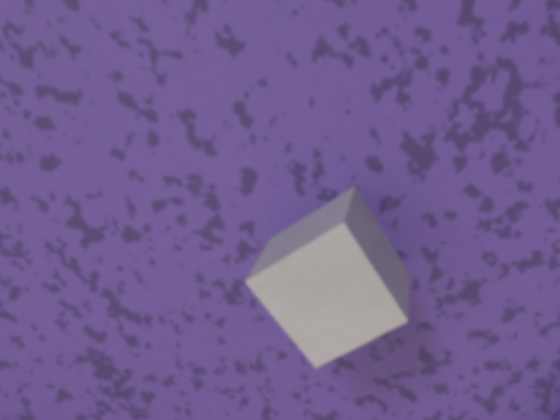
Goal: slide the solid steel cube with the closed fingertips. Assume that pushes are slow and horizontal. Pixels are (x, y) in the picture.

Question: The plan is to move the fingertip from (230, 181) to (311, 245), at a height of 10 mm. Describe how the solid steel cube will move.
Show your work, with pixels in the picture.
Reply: In the picture, it goes mostly right.
The center of mass is at (335, 277). Projected to the push's height, it's at (339, 264).
The push's line passes through the center of mass.
Pushing right, through the center of mass, slides it with almost no turn.
Answer: It slides along with almost no turn.
